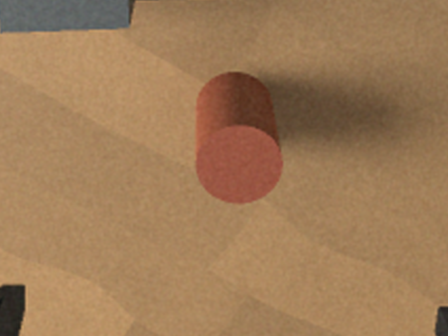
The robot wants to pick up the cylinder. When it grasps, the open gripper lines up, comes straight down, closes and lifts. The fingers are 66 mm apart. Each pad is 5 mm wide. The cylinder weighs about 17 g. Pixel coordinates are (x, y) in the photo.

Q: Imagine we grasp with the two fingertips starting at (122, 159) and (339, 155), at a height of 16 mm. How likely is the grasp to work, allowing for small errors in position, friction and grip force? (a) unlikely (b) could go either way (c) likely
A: b
